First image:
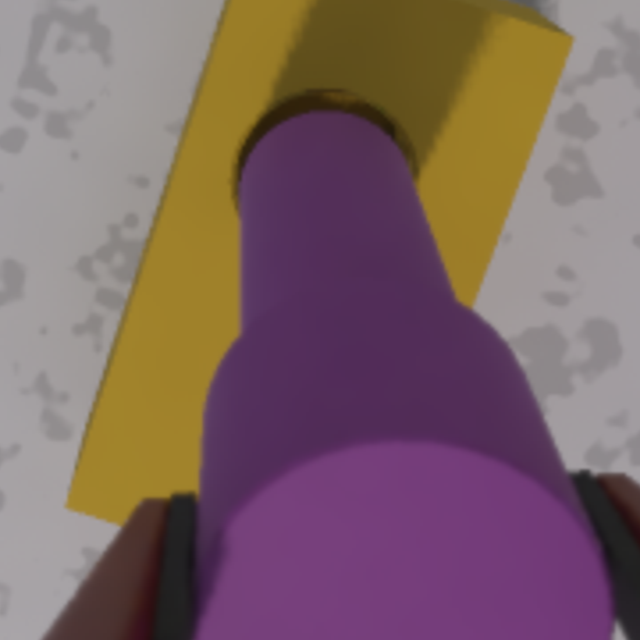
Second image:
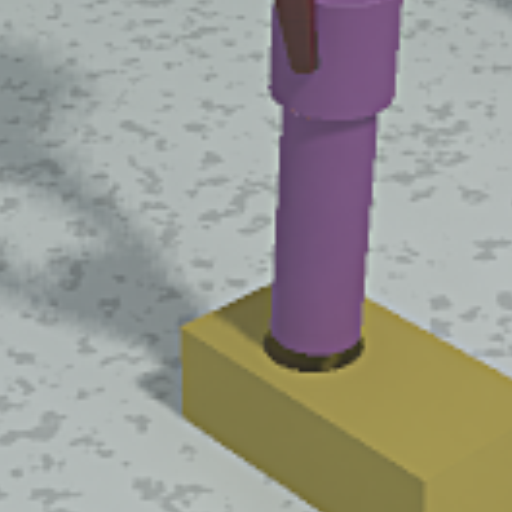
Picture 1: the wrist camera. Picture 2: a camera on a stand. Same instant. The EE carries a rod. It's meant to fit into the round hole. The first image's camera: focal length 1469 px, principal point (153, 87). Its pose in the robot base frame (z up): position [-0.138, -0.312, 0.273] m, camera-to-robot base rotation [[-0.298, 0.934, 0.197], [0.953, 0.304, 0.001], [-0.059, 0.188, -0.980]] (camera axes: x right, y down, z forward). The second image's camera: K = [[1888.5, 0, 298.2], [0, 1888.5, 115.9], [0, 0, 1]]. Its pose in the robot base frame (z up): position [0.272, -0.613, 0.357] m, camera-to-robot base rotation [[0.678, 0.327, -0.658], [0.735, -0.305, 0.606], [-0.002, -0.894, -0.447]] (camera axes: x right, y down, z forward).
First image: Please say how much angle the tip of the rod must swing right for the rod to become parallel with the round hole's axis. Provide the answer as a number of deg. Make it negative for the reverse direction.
0

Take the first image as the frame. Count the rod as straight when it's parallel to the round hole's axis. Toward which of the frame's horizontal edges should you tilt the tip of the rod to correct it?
Toward the bottom edge

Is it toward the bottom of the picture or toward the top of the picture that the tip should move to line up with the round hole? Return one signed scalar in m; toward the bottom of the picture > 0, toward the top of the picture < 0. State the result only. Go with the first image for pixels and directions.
-0.0007

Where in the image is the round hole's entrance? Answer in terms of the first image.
(324, 180)

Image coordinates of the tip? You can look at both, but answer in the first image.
(325, 193)

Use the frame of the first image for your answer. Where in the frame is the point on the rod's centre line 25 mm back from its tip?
(335, 248)

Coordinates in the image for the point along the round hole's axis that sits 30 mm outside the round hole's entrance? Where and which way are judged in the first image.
(335, 231)

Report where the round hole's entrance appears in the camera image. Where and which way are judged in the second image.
(313, 343)

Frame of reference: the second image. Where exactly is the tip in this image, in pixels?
(315, 328)

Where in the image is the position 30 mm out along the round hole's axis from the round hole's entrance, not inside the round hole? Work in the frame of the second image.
(313, 259)

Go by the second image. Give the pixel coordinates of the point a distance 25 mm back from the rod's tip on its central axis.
(320, 259)

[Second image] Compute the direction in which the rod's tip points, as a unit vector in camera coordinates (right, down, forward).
[-0.05, 0.88, 0.47]

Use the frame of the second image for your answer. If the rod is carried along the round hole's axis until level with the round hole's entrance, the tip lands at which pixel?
(315, 344)

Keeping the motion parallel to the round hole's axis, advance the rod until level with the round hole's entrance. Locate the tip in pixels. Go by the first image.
(323, 184)

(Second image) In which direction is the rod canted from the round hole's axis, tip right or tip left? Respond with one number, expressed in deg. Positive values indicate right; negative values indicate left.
-3
